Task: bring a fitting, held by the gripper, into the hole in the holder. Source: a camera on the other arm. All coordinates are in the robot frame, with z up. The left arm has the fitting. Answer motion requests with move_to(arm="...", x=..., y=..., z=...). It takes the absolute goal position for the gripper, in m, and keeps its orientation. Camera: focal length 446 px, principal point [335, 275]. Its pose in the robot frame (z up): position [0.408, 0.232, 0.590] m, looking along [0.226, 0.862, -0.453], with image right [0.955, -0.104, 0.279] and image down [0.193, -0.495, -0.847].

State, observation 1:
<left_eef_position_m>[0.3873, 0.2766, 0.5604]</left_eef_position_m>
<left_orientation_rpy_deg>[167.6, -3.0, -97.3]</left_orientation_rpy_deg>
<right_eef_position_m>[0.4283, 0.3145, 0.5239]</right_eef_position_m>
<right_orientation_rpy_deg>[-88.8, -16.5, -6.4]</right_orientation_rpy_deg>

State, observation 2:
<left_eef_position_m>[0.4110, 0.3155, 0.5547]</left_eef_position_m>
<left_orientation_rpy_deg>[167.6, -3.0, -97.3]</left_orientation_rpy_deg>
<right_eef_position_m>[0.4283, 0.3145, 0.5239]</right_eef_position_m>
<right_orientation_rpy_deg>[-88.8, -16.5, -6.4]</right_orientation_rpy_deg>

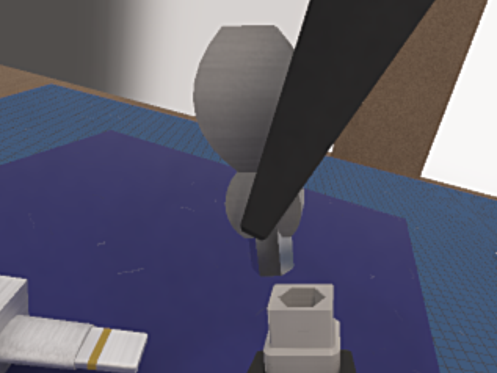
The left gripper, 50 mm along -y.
move_to(arm="left", x=0.4110, y=0.2655, z=0.5547)
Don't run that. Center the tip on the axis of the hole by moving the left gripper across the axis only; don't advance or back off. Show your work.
Now at [0.4110, 0.3155, 0.5547]
Move by [0.0055, -0.0008, 0.0017]
x: 0.4110 + 0.0055 = 0.4165
y: 0.3155 - 0.0008 = 0.3147
z: 0.5547 + 0.0017 = 0.5564
Final answer: move_to(arm="left", x=0.4165, y=0.3147, z=0.5564)
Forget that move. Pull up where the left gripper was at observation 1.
[0.3873, 0.2766, 0.5604]
